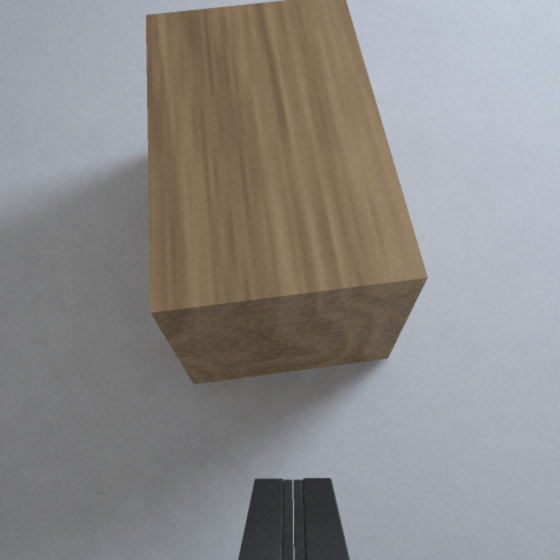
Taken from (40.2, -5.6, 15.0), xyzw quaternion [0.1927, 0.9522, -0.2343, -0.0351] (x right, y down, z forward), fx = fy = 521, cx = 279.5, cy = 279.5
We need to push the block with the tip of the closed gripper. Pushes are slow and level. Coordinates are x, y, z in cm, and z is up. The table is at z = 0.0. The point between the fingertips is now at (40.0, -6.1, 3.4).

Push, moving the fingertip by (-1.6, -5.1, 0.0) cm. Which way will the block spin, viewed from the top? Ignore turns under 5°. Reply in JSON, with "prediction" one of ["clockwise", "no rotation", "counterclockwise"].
{"prediction": "no rotation"}
